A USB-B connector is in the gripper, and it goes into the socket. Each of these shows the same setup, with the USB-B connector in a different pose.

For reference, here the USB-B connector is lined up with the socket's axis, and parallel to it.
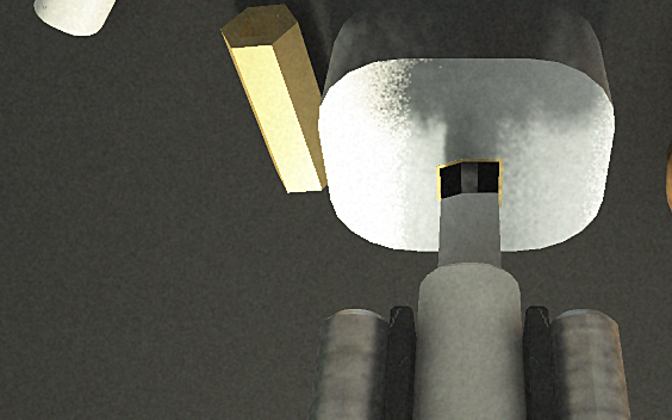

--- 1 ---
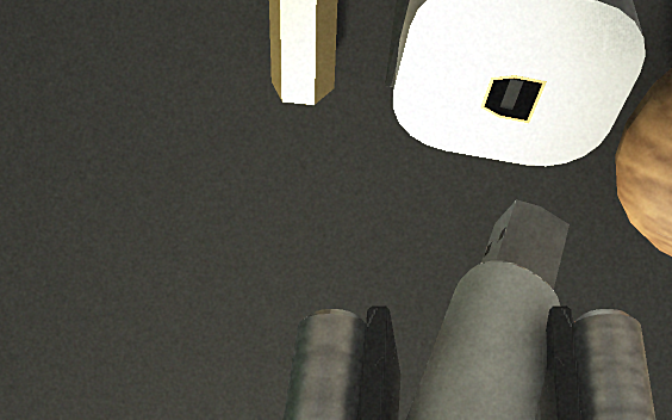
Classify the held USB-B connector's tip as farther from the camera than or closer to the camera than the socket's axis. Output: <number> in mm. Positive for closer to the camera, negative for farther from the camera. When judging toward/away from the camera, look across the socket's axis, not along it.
+4.2
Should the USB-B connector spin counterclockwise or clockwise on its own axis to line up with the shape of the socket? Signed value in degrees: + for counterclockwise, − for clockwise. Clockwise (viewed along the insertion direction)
+13
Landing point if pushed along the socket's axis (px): (518, 77)

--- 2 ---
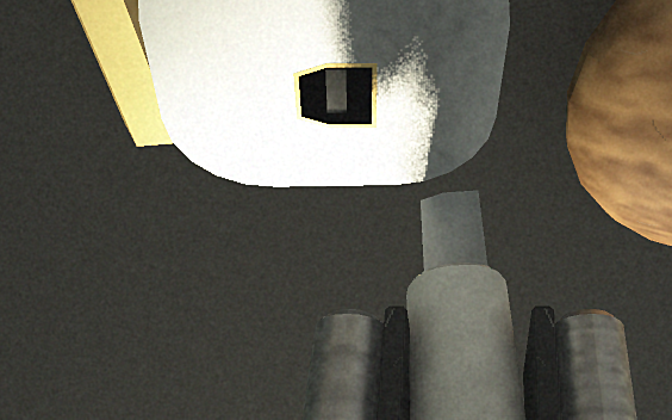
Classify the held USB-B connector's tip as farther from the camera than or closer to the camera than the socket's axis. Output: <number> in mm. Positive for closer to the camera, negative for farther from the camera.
-20.3
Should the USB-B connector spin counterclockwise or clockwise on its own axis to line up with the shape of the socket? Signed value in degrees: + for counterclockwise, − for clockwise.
-5
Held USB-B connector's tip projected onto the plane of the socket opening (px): (449, 209)

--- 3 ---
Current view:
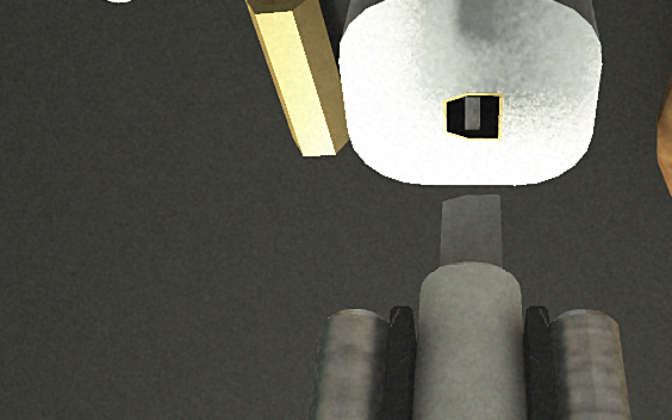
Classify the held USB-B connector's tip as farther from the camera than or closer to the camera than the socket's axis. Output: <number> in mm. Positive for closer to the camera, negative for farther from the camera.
+0.2
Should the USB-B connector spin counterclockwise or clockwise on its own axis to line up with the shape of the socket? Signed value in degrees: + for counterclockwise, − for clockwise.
0
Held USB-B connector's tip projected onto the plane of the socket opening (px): (472, 116)

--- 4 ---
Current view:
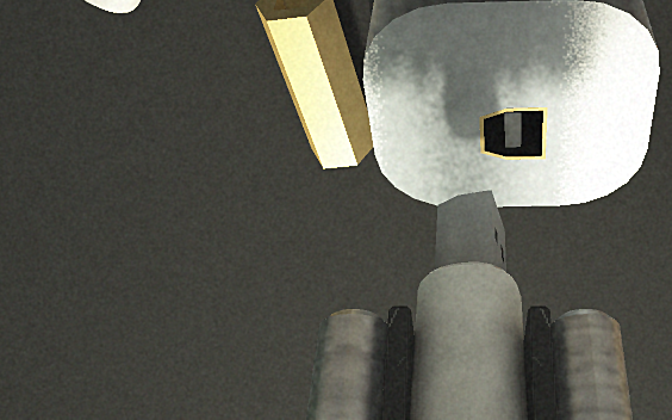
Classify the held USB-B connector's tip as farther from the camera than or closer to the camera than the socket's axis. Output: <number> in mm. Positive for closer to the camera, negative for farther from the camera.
-5.2
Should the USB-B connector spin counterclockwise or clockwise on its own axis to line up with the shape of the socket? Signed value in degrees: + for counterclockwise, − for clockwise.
-12
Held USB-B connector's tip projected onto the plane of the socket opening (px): (470, 162)
